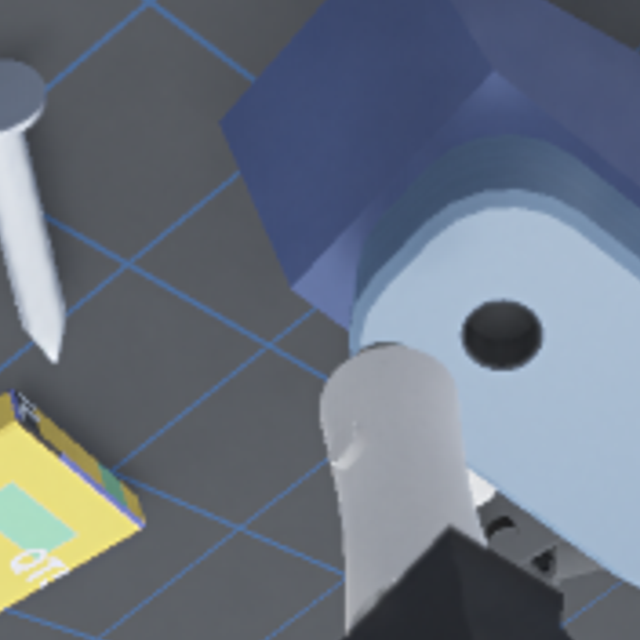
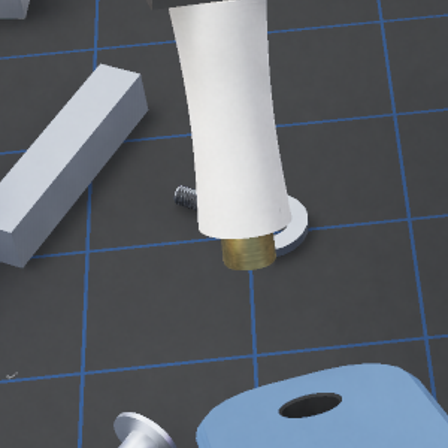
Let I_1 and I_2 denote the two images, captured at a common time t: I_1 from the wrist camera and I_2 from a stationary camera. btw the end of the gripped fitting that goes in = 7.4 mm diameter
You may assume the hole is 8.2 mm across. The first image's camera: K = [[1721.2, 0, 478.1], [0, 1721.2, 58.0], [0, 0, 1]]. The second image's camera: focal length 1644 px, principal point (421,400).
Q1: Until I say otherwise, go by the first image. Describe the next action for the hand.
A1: Swing the gripped fitting's rear end 8° to the left, pivoting on its tip. Move the gripped fitting 11.9 mm to the right and 6.4 mm away from the viewer. Then guide it straight in.
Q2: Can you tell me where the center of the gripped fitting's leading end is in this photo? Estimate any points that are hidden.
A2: (383,372)
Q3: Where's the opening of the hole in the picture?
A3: (502,335)
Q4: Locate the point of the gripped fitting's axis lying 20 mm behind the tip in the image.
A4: (405,499)
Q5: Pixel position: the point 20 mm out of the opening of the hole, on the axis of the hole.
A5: (504,443)
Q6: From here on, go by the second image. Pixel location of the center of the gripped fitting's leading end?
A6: (250,261)
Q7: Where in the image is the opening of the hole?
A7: (310,405)
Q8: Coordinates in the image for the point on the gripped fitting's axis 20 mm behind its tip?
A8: (232,123)
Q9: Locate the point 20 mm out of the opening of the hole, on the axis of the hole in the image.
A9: (278,266)
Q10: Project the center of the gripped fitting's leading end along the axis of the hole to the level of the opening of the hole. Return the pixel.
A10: (278,381)
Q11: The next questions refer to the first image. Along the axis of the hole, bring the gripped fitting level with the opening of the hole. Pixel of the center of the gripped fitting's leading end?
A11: (392,279)
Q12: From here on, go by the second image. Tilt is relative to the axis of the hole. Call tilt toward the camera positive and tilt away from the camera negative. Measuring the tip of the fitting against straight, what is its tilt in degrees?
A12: -6°
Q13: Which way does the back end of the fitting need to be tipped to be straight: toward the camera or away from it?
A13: The back end needs to be tipped away from the camera.
